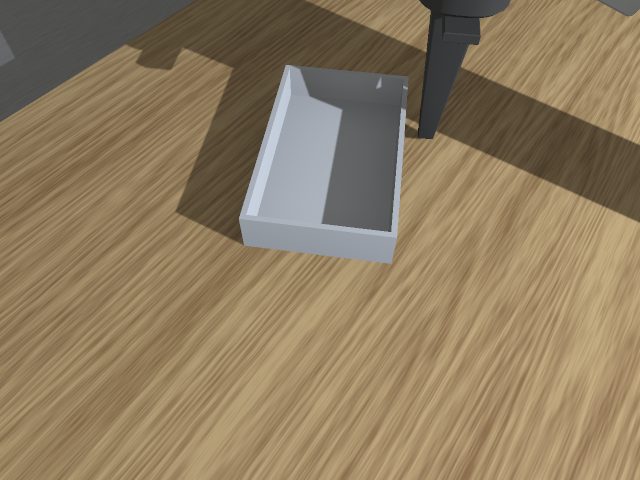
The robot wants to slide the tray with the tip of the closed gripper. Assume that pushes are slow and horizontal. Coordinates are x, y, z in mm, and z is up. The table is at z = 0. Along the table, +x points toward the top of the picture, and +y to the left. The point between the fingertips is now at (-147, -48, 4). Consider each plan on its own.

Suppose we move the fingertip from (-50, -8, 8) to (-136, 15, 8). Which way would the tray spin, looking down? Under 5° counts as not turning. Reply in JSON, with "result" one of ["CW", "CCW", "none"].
{"result": "none"}

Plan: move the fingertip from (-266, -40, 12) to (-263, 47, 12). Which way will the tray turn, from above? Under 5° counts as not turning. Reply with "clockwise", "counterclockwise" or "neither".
clockwise

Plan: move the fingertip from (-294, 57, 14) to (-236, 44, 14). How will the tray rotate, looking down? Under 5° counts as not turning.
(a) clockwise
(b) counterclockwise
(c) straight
c

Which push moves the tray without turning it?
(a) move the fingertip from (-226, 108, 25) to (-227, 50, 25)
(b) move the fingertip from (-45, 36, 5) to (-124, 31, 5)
(b)

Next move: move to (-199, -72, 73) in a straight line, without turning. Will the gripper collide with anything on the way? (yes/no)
no

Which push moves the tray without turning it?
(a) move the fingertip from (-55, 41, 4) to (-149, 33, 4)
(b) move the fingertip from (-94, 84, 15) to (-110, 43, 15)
(a)

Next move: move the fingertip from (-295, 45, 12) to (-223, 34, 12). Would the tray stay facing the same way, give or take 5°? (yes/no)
yes

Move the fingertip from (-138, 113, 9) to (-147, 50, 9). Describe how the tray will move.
It slides, and turns clockwise by about 10° (seen from above).

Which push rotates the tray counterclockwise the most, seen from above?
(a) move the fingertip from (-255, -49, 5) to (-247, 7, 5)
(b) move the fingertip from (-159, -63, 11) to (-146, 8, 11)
(b)

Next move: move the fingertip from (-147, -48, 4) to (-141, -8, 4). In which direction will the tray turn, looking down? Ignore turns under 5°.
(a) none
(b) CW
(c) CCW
c

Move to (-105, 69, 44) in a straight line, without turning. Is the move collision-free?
No.

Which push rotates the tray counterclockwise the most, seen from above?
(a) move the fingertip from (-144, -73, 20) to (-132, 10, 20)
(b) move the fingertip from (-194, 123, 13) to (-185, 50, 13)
(a)

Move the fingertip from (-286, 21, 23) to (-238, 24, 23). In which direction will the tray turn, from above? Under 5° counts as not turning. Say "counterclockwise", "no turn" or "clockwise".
no turn
